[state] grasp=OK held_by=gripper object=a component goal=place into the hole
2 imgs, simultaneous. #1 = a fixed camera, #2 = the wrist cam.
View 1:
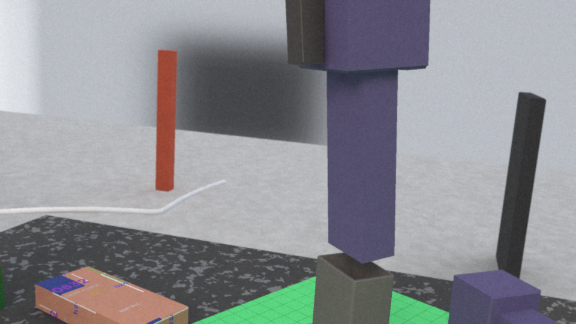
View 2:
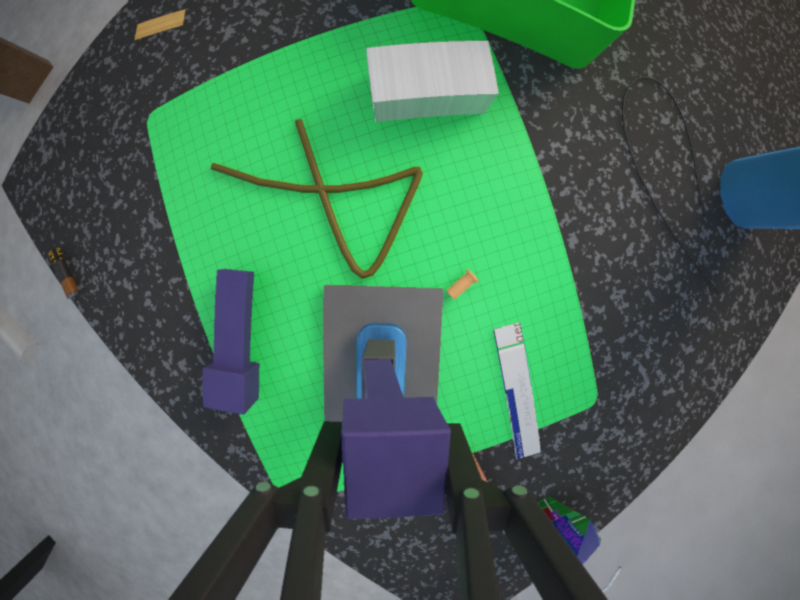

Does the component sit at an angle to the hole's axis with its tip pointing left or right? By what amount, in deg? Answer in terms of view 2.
left, 6°
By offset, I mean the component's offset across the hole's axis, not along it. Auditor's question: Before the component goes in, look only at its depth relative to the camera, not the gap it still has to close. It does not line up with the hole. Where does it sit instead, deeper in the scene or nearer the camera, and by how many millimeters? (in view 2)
Nearer the camera, 2.9 mm
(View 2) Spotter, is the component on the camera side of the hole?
Yes
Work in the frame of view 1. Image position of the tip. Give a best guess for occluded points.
[360, 249]
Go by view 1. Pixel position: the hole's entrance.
[354, 265]
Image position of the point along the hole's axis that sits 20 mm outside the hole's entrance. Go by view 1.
[358, 218]
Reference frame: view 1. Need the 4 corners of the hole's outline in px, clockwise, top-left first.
[320, 256], [354, 251], [390, 274], [354, 279]
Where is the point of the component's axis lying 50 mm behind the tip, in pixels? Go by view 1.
[360, 128]
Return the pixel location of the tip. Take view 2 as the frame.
[377, 380]
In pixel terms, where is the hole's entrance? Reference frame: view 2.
[378, 380]
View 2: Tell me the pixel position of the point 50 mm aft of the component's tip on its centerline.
[383, 414]
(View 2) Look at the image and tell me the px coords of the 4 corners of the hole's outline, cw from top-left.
[364, 358], [393, 359], [391, 402], [363, 401]
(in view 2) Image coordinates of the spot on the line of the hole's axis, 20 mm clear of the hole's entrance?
[376, 392]
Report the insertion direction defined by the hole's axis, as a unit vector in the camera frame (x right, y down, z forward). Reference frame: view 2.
[-0.01, -0.14, 0.99]
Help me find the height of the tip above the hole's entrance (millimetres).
8.0 mm
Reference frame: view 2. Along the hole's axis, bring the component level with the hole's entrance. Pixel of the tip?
[378, 376]
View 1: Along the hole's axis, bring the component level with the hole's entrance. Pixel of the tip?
[358, 267]
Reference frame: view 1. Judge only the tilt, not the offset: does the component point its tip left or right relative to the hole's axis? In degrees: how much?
right, 5°
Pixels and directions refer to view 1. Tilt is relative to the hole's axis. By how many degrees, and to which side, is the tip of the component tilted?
5° to the right
